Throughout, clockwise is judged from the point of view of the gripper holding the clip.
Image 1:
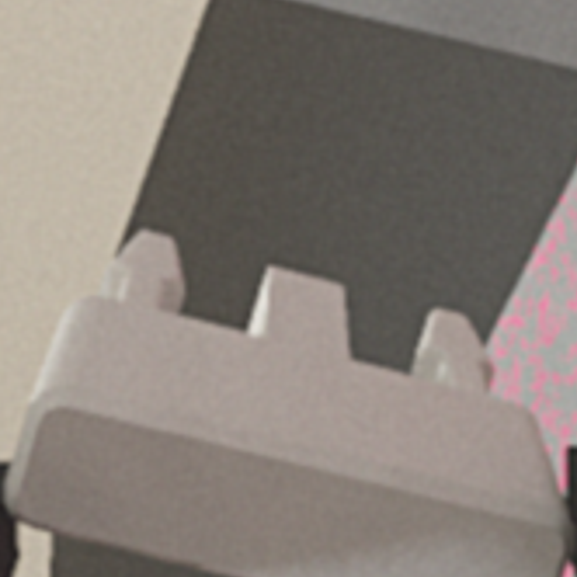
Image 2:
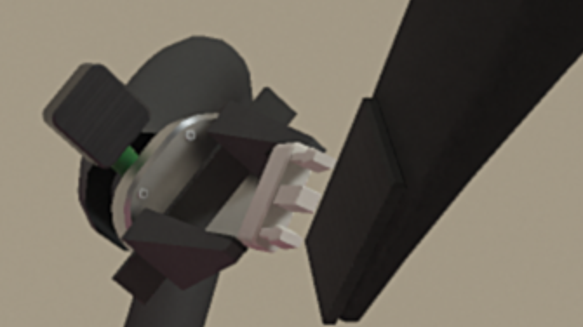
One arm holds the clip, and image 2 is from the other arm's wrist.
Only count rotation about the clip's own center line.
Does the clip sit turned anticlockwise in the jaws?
no
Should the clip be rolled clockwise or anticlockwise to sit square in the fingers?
anticlockwise
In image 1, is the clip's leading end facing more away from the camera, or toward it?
away
